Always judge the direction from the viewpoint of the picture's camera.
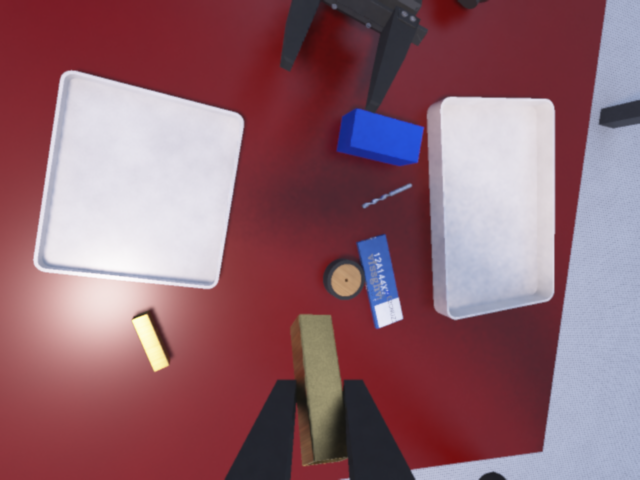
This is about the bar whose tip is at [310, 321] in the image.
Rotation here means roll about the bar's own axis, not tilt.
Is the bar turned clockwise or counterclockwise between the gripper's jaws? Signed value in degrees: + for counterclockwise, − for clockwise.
-18.3
